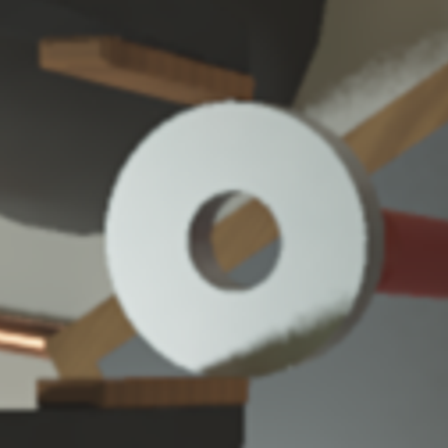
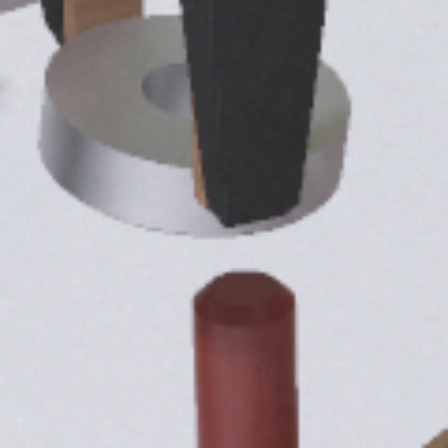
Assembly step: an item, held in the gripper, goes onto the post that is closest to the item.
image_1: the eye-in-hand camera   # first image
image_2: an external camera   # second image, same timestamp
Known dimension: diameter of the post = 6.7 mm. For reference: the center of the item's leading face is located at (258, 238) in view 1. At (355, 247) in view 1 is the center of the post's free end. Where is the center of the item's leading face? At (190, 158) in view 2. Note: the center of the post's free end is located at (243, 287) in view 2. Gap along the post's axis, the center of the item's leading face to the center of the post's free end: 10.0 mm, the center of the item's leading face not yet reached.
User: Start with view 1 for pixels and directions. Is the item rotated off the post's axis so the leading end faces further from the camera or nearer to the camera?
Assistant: Further
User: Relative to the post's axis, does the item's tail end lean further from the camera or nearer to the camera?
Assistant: Nearer
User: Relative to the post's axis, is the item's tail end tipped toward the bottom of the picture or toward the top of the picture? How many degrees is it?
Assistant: 5 degrees down
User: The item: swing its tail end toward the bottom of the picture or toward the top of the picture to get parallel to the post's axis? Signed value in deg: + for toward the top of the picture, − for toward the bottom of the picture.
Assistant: 5
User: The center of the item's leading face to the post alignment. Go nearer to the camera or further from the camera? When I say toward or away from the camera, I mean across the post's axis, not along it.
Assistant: Nearer
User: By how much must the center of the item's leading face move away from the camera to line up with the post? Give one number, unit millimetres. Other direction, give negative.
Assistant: -3.3
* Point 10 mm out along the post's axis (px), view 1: (300, 240)
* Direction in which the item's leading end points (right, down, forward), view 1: [0.24, -0.06, 0.97]
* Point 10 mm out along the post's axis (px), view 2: (239, 149)
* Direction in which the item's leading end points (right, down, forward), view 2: [-0.16, 0.86, 0.49]
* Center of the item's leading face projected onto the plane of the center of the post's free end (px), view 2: (194, 297)
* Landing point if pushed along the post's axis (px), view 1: (315, 246)
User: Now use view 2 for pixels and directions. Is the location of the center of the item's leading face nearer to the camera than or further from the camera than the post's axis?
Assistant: Nearer
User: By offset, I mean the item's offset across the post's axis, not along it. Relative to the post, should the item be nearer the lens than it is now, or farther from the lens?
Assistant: Farther
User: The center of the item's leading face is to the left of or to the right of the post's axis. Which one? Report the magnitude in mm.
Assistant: 3.1 mm left
